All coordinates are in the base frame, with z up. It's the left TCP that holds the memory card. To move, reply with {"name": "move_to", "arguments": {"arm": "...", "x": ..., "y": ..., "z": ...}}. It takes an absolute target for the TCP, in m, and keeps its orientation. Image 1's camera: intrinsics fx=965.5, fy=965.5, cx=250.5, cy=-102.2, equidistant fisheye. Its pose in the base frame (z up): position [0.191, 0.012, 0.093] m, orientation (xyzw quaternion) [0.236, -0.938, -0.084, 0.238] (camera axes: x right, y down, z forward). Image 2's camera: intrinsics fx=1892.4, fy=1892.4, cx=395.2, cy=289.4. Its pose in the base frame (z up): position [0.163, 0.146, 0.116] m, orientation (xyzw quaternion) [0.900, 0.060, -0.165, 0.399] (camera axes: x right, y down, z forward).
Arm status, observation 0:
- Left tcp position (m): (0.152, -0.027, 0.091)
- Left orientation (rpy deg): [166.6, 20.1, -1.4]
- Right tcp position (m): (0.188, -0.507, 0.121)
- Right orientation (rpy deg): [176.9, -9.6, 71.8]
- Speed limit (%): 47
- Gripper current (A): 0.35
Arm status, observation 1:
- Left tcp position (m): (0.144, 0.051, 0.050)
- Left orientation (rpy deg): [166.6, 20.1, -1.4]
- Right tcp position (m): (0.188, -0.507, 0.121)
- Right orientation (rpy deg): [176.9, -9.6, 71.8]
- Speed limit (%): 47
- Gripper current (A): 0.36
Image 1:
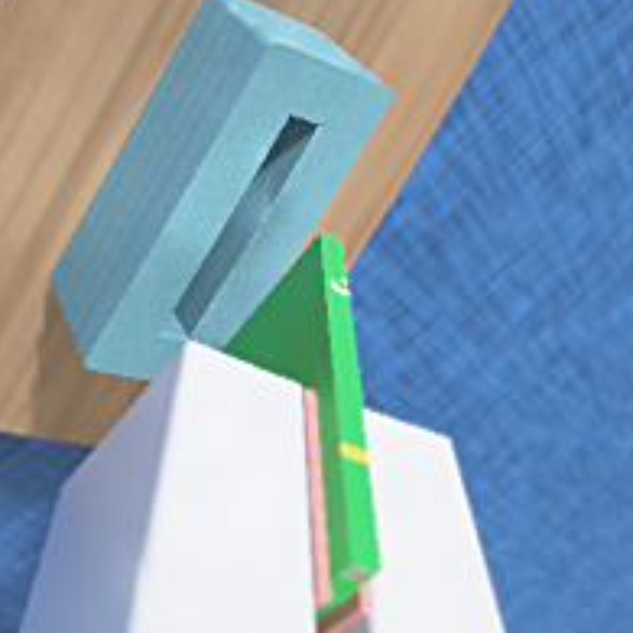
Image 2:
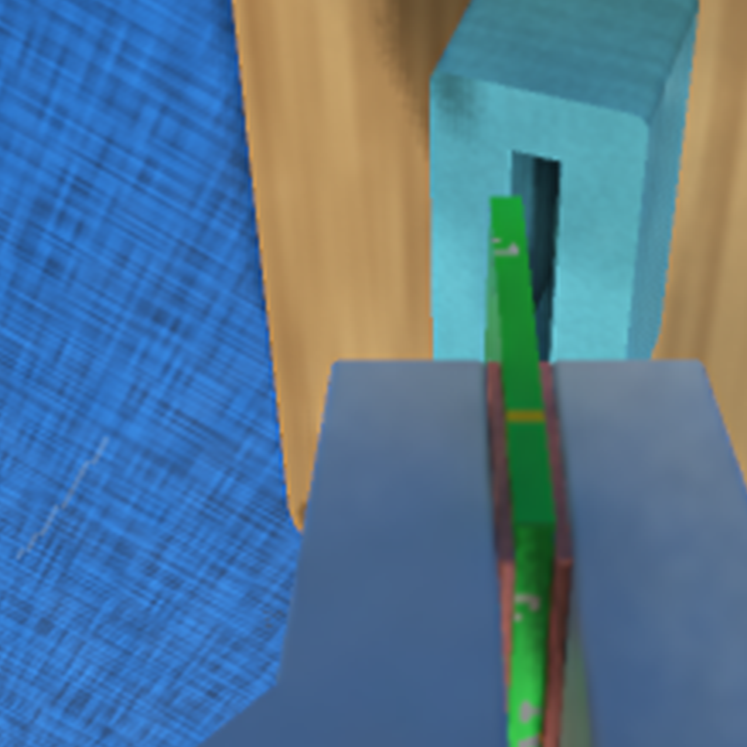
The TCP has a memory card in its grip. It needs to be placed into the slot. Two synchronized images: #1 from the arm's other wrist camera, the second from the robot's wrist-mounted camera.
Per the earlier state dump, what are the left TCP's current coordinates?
(0.144, 0.051, 0.050)
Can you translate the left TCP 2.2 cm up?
{"name": "move_to", "arguments": {"arm": "left", "x": 0.144, "y": 0.051, "z": 0.072}}
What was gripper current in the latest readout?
0.36 A
